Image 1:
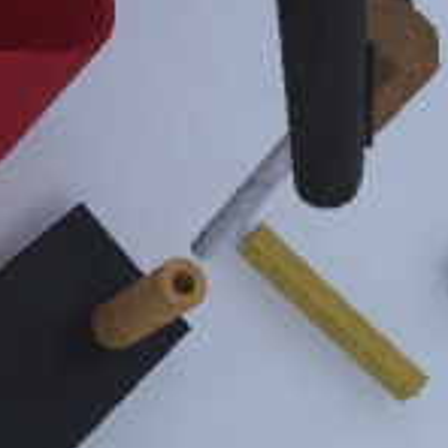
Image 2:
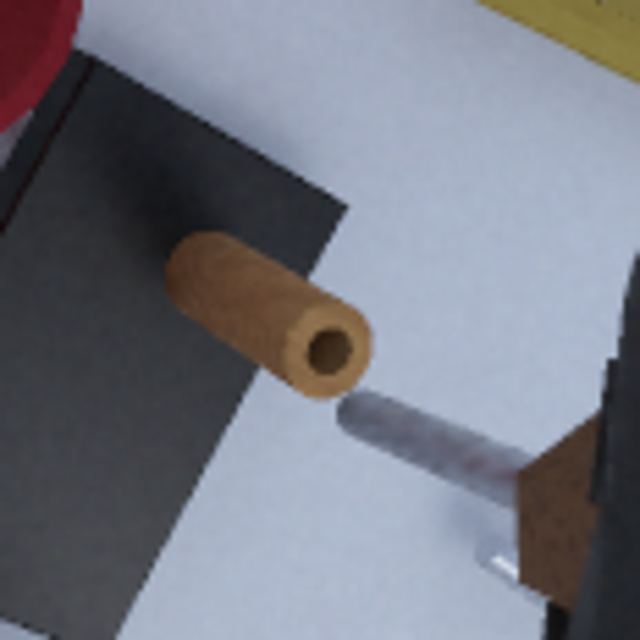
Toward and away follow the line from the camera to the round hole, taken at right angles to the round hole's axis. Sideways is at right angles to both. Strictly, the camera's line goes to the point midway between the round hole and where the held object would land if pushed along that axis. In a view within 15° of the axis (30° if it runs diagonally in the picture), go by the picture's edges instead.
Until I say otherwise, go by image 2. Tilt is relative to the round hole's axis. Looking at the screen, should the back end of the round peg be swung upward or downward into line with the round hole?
downward
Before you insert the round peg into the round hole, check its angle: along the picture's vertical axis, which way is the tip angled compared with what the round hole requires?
Down
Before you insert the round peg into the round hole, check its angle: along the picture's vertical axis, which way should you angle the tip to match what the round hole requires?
Up
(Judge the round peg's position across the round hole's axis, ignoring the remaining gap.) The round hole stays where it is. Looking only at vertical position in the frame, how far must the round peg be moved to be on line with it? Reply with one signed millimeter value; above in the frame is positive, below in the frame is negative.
+4.0 mm
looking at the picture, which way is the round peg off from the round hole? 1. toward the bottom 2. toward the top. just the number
1
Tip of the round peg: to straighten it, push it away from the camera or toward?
Toward
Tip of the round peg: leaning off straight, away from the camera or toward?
Away
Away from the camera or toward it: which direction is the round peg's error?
Toward the camera.
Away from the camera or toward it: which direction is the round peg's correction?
Away from the camera.
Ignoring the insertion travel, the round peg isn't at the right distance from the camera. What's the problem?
It's too close to the camera.
